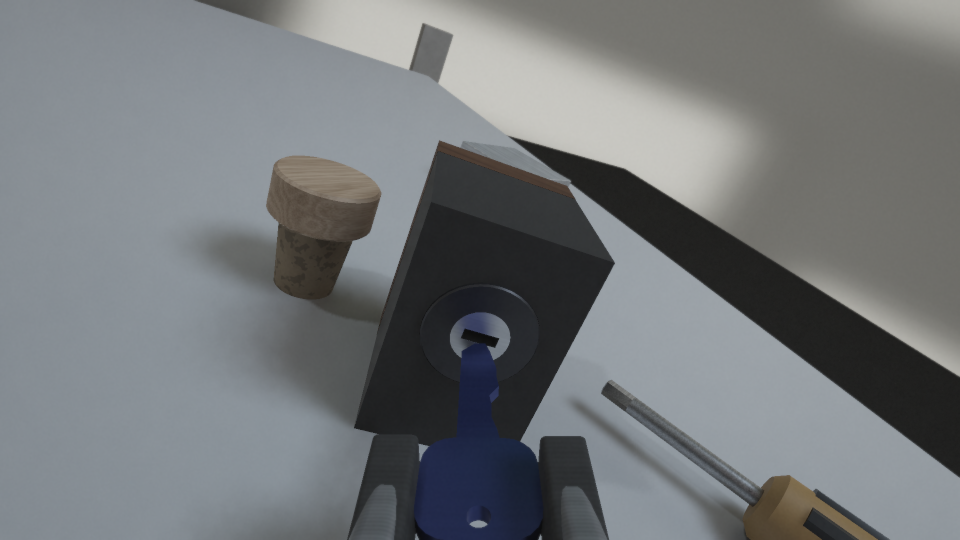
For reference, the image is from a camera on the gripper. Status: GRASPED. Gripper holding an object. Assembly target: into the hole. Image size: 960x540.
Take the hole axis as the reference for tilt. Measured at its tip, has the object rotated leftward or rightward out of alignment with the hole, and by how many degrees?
Rightward, 3°
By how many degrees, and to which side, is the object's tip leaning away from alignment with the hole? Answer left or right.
3 degrees, right
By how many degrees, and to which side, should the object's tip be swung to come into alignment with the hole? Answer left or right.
3 degrees, left
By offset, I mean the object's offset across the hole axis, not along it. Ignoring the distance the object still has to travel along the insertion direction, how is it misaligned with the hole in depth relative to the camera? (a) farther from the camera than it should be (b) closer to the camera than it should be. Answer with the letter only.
a
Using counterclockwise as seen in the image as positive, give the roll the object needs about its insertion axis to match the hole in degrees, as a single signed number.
-20
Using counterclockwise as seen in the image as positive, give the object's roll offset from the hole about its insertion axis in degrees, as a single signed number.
20
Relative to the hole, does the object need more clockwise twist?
Yes.
